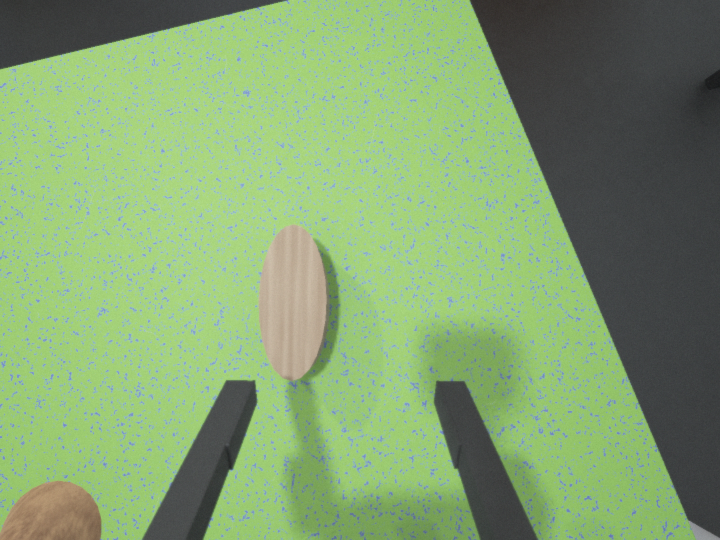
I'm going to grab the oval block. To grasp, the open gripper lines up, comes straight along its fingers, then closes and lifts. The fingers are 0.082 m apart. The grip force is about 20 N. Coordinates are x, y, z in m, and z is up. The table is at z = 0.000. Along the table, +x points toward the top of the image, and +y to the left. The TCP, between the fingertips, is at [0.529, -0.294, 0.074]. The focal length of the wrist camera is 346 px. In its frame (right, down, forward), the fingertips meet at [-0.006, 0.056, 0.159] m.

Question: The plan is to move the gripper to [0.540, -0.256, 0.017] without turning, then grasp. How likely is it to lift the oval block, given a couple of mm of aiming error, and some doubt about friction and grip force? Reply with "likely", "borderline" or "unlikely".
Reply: likely

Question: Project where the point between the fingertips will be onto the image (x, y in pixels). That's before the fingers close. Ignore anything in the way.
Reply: [286, 356]

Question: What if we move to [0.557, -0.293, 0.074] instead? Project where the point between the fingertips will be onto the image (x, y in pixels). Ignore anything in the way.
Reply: [344, 329]

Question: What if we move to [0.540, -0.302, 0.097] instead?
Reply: [365, 373]

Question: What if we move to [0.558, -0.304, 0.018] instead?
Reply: [363, 328]

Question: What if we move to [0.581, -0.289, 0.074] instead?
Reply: [337, 279]
